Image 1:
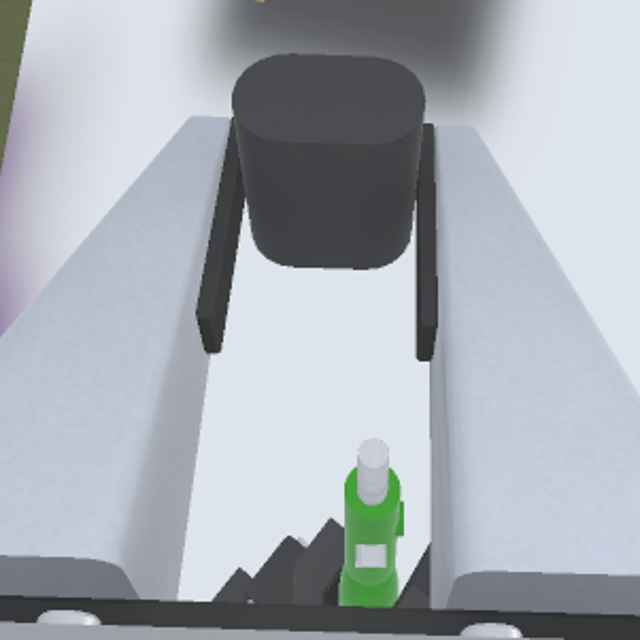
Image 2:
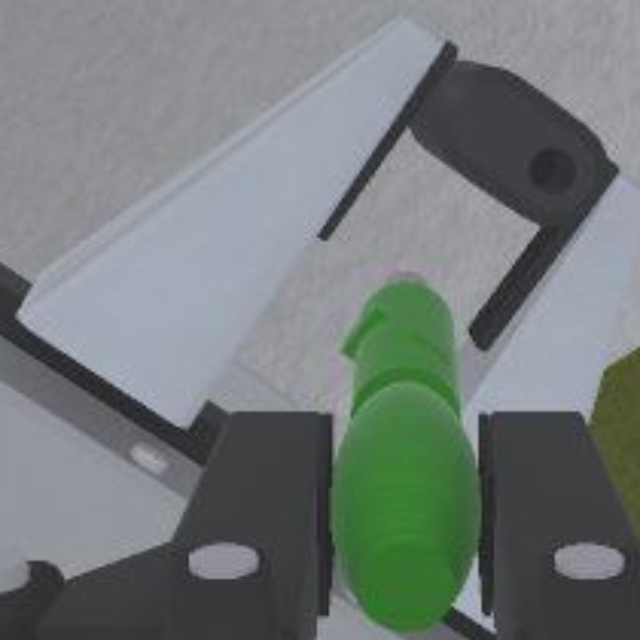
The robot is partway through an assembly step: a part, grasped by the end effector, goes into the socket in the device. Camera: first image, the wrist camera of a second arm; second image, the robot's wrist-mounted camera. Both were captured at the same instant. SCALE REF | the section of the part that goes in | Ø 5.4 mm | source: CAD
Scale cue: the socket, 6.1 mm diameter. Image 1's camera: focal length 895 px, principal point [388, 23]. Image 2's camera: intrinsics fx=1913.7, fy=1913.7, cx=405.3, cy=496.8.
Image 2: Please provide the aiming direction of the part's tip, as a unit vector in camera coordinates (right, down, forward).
[0.00, -0.38, 0.92]
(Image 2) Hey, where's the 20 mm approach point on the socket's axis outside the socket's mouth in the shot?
[583, 186]
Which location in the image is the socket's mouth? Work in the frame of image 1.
[302, 233]
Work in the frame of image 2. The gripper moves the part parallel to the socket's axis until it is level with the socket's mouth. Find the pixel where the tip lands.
[375, 253]
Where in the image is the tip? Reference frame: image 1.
[373, 452]
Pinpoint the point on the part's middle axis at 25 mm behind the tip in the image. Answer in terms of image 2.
[405, 364]
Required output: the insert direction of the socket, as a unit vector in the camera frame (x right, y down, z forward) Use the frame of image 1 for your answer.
[0.03, -0.68, -0.74]
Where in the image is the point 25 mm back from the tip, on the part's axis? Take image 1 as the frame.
[371, 520]
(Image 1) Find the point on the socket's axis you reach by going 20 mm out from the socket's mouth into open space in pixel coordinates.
[306, 291]
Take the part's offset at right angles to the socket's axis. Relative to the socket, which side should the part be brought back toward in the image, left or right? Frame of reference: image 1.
Left
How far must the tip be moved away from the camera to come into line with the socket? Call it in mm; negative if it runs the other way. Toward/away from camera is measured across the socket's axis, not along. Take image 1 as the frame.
22.4
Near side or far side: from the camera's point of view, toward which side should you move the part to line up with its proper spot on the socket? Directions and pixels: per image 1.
Far side
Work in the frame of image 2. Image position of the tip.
[405, 293]
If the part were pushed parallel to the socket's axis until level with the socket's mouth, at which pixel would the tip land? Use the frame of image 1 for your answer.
[379, 373]
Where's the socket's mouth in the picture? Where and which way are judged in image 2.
[552, 171]
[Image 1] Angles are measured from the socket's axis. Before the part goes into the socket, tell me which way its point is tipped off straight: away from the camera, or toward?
Away
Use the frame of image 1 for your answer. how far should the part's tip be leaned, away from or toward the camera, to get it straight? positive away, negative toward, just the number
-10.1°
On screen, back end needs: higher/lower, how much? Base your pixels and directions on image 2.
Higher, 7.8°
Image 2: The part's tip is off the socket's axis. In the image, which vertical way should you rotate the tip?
Down
